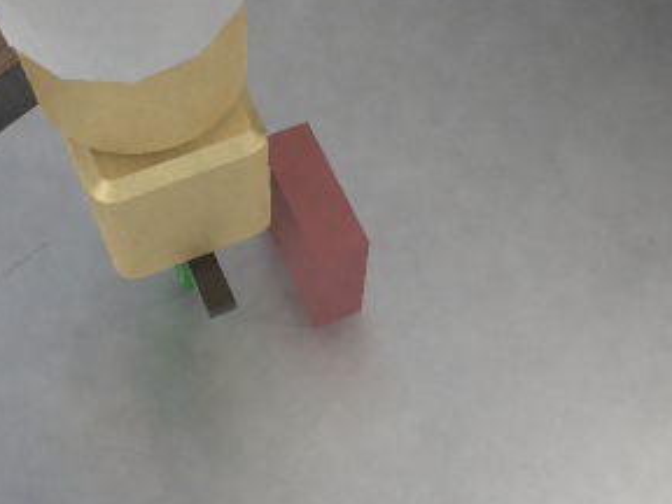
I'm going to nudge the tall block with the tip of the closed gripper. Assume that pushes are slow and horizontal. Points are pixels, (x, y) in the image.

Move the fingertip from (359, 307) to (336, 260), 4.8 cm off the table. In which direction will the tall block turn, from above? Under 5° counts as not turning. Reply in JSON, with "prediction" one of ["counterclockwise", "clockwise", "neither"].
{"prediction": "neither"}
